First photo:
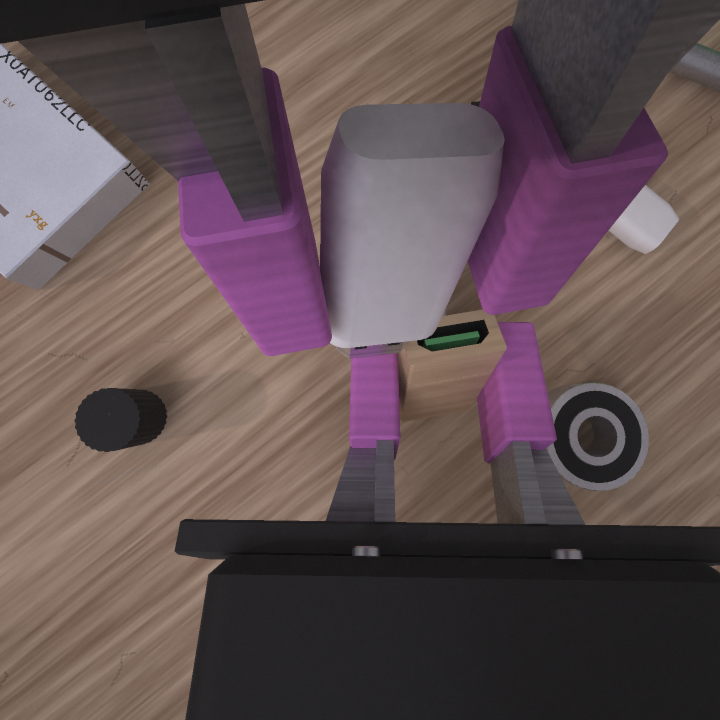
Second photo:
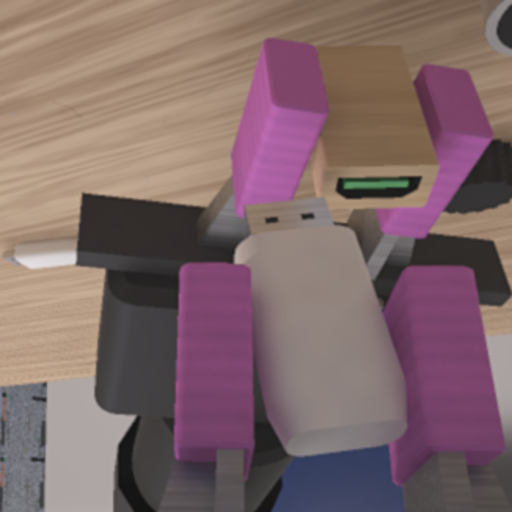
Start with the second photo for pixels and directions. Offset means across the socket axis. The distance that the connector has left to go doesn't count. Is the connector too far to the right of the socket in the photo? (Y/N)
N

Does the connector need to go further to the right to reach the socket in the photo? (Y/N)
Y

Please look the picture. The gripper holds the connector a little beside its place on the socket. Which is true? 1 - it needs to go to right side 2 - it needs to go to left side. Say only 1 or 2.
1

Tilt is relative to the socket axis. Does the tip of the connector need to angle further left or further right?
Further right

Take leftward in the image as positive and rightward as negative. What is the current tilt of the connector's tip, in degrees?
6°

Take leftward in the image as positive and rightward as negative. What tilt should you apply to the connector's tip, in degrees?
-6°
